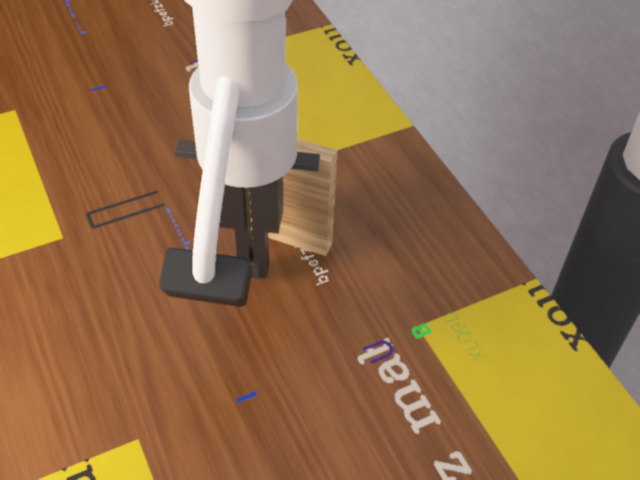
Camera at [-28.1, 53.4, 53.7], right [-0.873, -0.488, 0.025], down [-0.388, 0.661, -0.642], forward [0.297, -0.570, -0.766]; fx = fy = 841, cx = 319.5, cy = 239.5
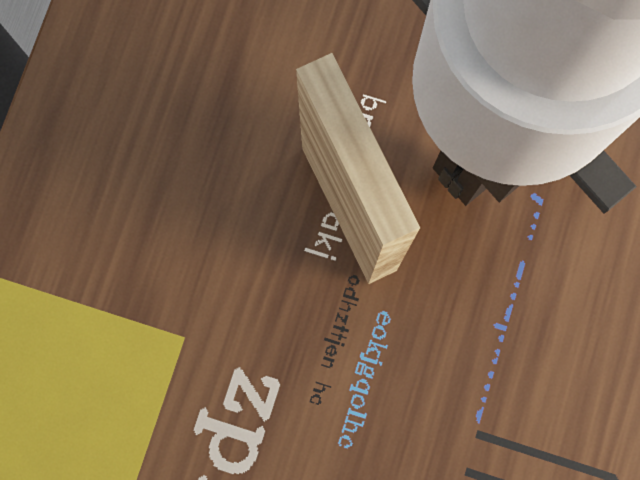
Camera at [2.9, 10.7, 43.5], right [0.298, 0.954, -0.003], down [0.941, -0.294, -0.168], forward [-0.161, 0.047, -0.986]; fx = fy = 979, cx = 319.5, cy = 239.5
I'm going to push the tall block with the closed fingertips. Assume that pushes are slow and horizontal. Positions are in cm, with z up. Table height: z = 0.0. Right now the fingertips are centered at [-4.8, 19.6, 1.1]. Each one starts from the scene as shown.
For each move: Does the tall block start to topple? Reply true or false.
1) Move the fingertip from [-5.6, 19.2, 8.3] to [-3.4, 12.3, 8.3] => true
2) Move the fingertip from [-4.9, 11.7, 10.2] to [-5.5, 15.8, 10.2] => true
